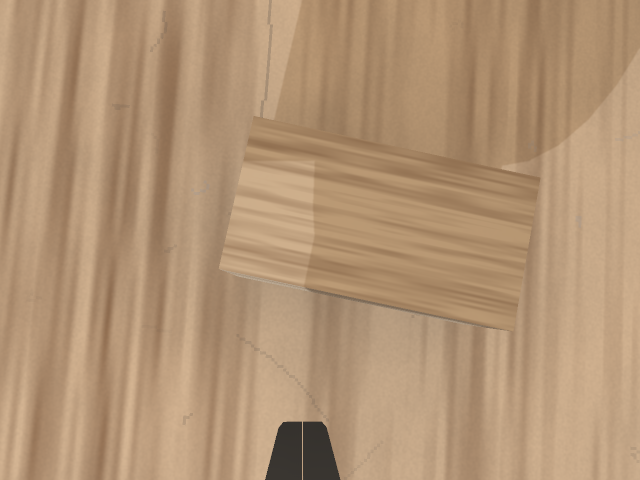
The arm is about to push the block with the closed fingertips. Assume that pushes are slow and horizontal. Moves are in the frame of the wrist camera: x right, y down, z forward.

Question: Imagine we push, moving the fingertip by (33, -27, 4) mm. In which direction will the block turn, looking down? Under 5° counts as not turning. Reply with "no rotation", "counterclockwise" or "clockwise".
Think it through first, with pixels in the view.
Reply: The push goes from (302, 426) to (469, 287).
In the view, it goes mostly right.
The center of mass is at (371, 233).
The push's line passes below the center of mass.
Pushing right, below the center of mass, turns it counterclockwise.
Answer: counterclockwise
